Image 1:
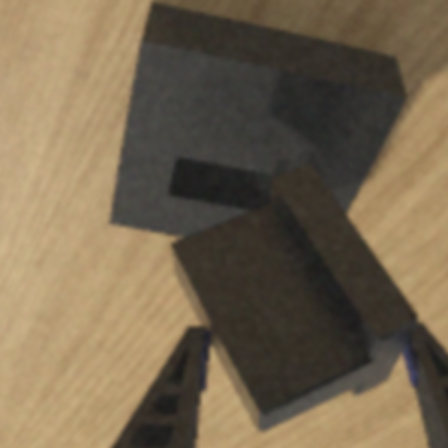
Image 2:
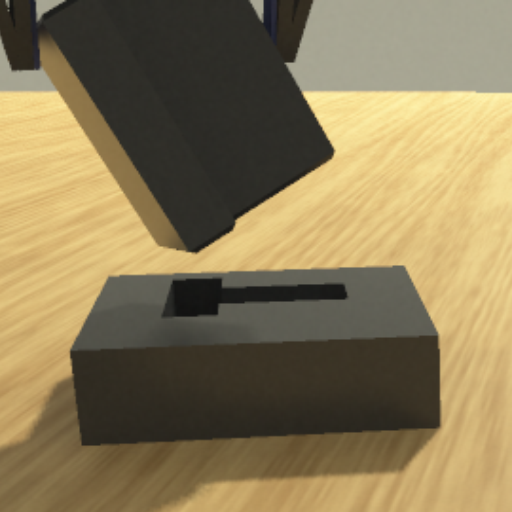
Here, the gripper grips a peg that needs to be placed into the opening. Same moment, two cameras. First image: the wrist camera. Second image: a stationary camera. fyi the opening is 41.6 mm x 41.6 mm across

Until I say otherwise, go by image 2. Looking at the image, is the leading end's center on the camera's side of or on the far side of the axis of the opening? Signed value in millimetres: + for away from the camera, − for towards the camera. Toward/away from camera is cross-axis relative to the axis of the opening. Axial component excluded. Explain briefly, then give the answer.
Image 2: leading end at (252, 204), opening at (257, 294)
Image 1: leading end at (239, 230), opening at (237, 188)
Let g be the gap along the axis, d the offset away from image 2's camera, and s the offset to the right in image 2
s ≈ 0.3 mm
In image 2 it looks 19.8 mm out along the axis: 0.98 g + 0.21 d = 19.8
In image 1 it looks 11.8 mm out along the axis: 0.73 g + 0.67 d - 0.13 s = 11.8
Solving: g = 21.4 mm, d = -5.7 mm
Answer: -5.7

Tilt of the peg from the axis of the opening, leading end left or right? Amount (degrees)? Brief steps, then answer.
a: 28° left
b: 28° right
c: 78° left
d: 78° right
Leading end at (252, 204)
30 mm back along its center line: (177, 81)
If it were straight, that would be at (242, 63)
The difference has a component of 66.3 px left
At about 4.69 px/mm, that's 66.3 / 4.69 = 14.1 mm
Its tail end leans asin(14.1 / 30) = 28° that way, so its leading end points right
Answer: b

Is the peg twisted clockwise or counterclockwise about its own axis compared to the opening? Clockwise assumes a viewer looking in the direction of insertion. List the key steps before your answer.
Across its leading end, its midline runs from (180, 250) to (323, 159)
Matched to the opening, that would run from (178, 248) to (326, 160)
So it's rolled about 15° counterclockwise
Answer: Counterclockwise
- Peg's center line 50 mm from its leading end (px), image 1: (328, 379)
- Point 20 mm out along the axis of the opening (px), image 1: (236, 238)
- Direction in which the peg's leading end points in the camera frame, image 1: [-0.47, -0.64, 0.61]
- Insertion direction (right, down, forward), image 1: [-0.02, -0.61, 0.79]
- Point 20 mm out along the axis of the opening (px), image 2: (251, 207)
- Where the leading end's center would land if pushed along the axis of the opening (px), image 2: (259, 299)
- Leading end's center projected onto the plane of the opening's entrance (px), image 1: (240, 176)
